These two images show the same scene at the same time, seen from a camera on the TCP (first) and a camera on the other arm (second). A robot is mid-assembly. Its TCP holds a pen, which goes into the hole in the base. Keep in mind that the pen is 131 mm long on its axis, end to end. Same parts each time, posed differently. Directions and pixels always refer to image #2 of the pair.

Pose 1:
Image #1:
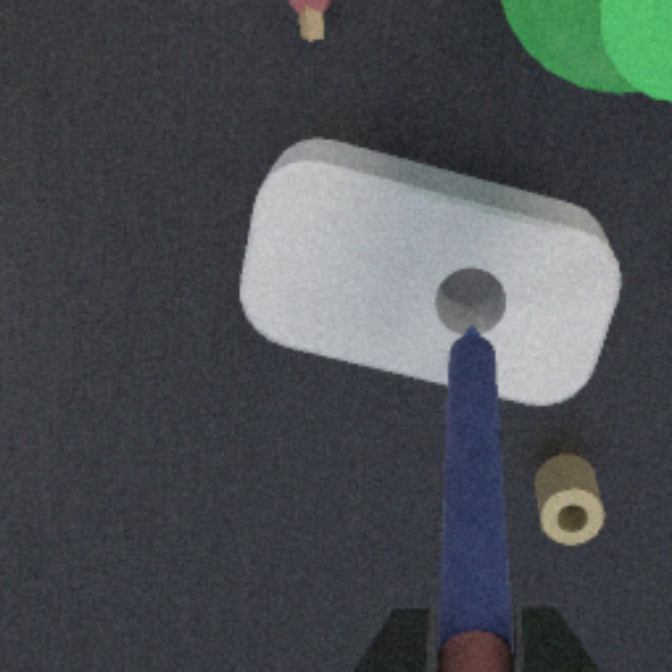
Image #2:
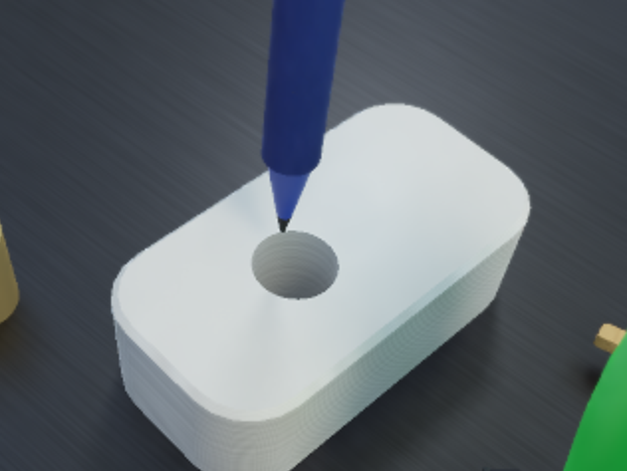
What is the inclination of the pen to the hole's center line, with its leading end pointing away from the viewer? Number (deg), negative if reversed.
-1.0
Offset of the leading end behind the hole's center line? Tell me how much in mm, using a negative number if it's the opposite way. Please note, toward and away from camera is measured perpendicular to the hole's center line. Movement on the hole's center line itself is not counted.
+1.3
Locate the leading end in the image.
[282, 230]

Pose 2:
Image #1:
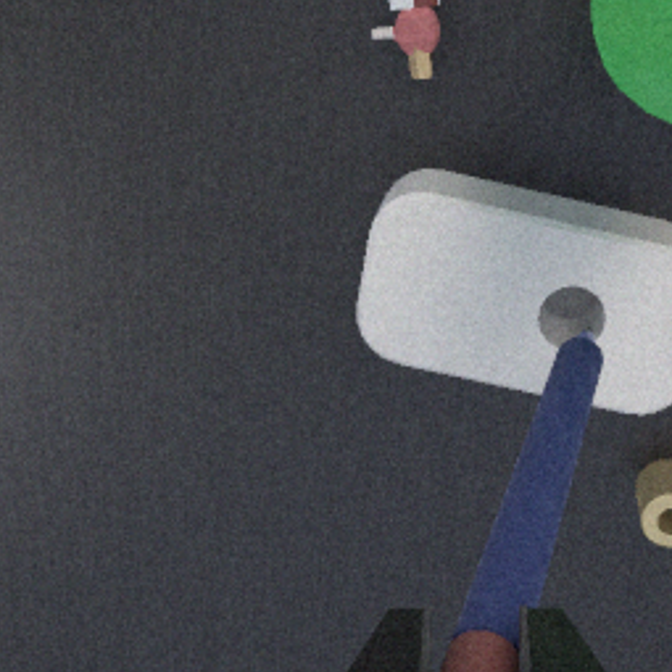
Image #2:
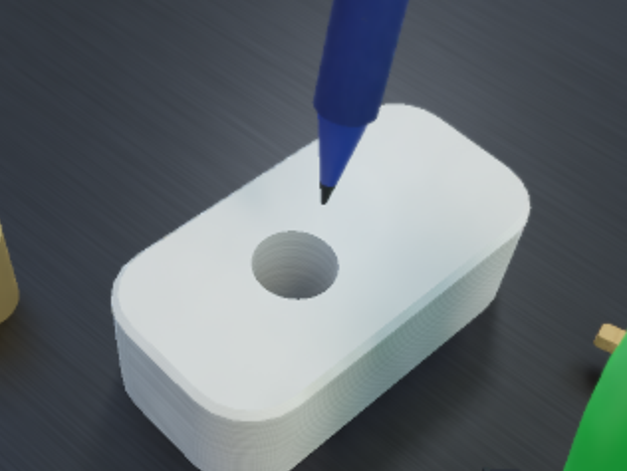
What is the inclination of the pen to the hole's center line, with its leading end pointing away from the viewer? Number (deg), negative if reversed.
-7.4
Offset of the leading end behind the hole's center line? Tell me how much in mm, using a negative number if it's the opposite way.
-5.0
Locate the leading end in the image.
[323, 202]

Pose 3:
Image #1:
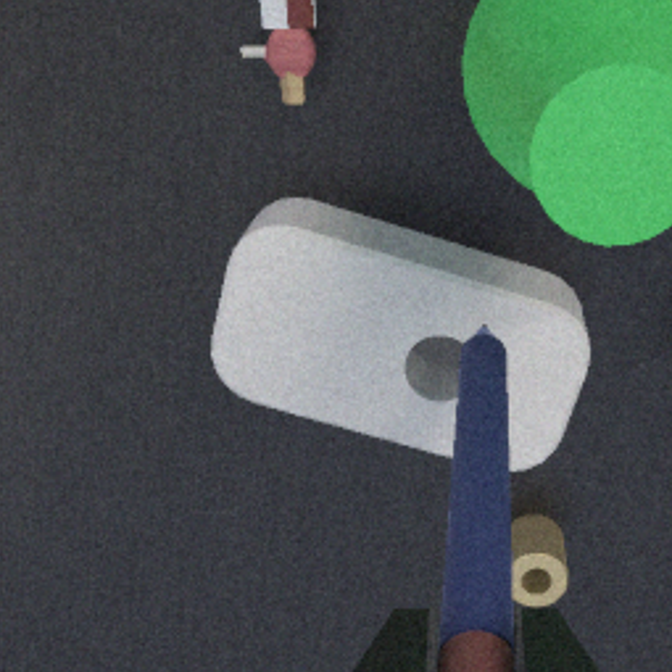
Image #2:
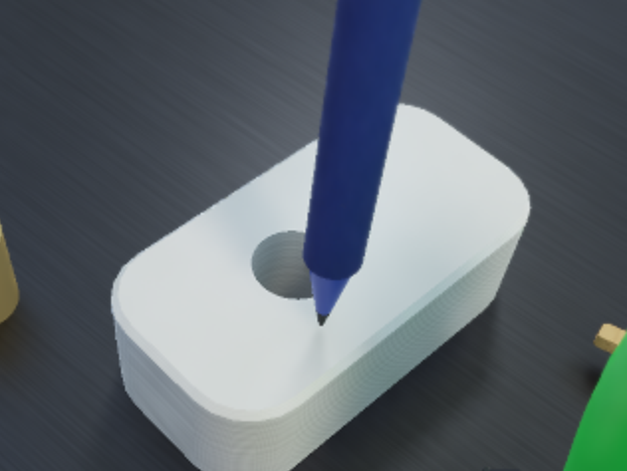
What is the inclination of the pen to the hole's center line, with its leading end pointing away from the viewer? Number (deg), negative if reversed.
-0.7
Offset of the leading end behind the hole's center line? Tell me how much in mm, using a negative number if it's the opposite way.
-12.6
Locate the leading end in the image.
[321, 323]

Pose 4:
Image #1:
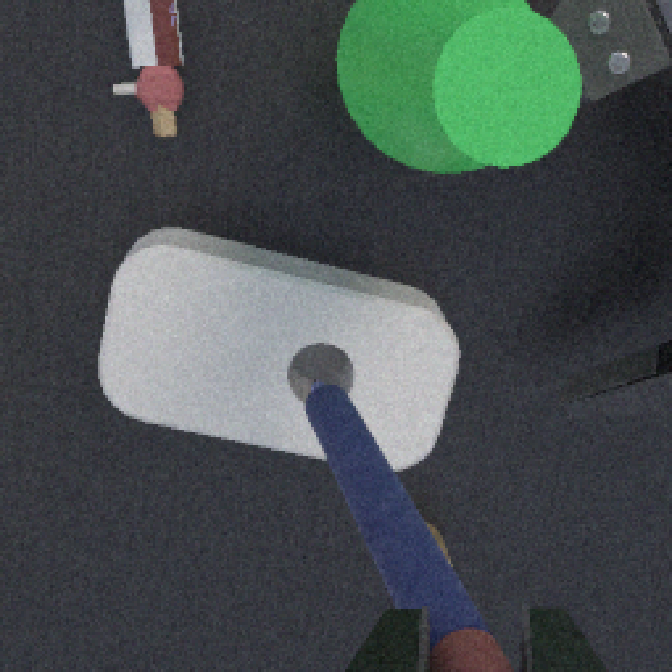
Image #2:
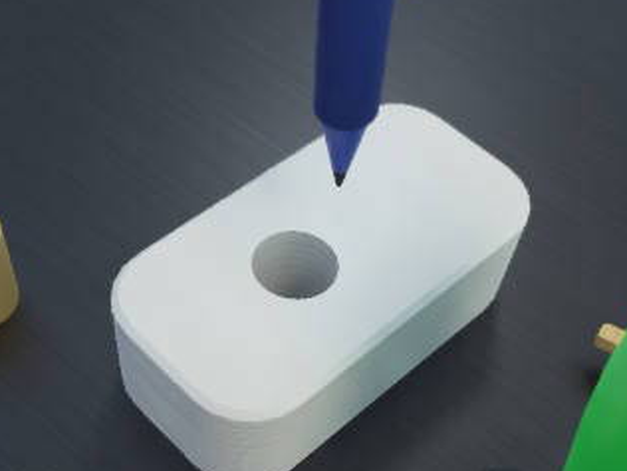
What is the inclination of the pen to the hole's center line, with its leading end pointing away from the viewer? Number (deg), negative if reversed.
+6.0
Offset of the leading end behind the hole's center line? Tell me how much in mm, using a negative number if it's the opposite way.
-0.1
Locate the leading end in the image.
[338, 184]
